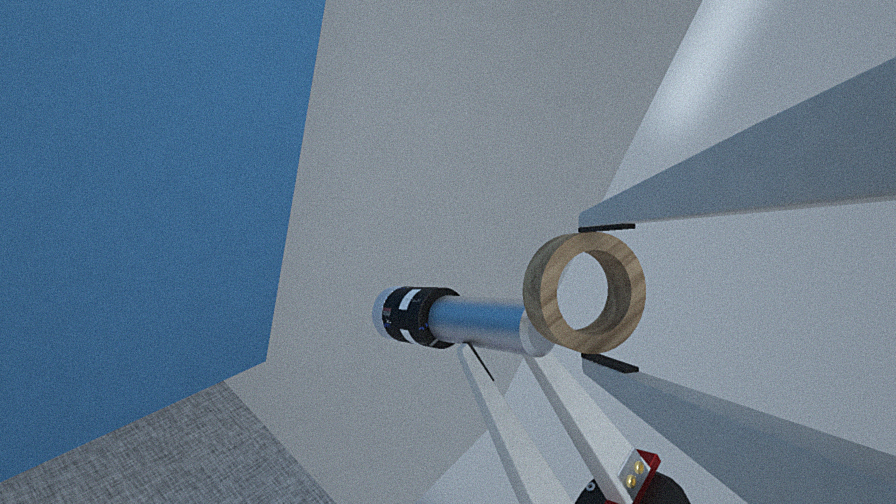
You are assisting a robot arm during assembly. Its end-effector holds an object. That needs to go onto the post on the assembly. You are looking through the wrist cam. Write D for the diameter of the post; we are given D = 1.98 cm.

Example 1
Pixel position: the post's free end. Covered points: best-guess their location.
(544, 328)
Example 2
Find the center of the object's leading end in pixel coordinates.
(573, 290)
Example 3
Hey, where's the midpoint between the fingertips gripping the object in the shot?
(585, 292)
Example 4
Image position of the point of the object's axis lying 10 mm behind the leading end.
(592, 292)
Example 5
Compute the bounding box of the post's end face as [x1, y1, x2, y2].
[528, 305, 559, 352]
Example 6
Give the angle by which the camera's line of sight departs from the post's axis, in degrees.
49°
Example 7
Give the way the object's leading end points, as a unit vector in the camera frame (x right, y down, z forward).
[-0.29, 0.00, 0.96]
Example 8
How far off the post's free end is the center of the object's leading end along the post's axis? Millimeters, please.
18 mm
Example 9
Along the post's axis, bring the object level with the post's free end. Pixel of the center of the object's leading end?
(528, 289)
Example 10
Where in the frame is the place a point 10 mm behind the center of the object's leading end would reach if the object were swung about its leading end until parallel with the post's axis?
(602, 290)
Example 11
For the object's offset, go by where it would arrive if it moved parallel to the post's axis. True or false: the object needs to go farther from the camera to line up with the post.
True
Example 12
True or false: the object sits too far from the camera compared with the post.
False
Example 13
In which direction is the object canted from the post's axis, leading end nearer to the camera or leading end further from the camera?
Further
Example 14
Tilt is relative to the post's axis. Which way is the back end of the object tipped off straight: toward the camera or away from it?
The back end is tipped toward the camera.
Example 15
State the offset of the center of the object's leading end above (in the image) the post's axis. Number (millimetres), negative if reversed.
+13
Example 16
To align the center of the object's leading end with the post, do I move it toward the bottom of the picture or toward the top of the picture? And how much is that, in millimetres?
Down, 13 mm
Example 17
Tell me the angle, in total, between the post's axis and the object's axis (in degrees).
20°
